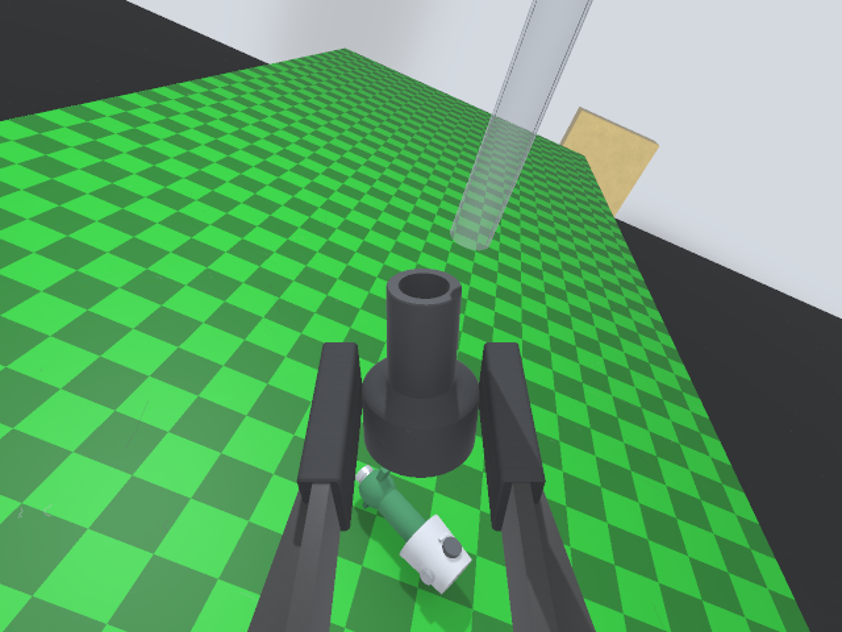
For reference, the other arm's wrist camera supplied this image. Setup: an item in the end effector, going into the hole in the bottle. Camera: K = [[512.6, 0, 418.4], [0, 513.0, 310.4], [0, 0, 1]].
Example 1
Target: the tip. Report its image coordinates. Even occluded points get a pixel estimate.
(469, 237)

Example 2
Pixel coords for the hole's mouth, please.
(424, 285)

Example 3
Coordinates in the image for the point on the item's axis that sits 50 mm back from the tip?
(550, 32)

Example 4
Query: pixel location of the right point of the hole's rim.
(450, 286)

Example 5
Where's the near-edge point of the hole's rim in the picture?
(422, 298)

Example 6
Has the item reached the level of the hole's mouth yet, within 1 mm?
no

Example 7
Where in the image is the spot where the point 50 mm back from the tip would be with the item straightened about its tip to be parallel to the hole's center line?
(487, 17)

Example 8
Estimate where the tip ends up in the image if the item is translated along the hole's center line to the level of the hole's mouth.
(466, 278)

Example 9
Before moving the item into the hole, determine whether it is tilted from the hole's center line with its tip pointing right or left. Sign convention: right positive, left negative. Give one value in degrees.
-14

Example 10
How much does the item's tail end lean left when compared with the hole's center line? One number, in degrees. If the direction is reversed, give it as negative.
-14

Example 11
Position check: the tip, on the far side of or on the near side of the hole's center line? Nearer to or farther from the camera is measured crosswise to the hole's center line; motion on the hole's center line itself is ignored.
far side

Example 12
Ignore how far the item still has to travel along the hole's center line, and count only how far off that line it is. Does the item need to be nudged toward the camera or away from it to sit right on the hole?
Toward it

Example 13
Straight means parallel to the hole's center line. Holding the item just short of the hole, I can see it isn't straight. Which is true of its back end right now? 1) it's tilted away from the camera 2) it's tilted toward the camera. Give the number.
2

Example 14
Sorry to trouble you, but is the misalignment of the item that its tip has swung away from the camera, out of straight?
Yes

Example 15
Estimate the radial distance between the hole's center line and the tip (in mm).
12.4 mm
